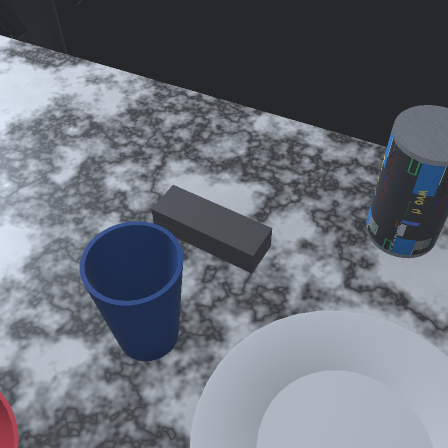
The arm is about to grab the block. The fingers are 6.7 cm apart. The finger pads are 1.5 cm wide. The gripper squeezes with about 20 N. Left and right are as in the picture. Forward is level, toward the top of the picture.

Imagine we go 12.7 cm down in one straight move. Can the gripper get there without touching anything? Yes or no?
No
